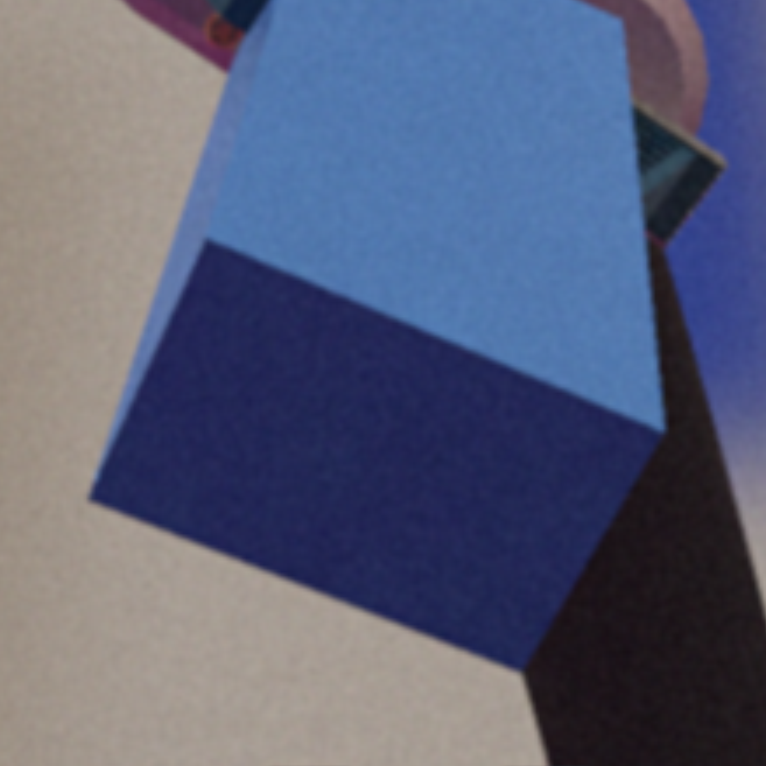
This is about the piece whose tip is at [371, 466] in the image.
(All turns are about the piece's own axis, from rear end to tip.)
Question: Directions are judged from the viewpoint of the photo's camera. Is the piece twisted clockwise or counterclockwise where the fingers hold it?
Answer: counterclockwise

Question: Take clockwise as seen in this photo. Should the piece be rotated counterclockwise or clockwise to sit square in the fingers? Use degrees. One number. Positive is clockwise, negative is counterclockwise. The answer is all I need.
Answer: +11

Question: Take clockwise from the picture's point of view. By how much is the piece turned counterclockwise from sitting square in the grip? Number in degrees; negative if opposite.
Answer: +11

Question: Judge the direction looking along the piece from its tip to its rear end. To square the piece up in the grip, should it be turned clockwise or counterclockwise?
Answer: clockwise
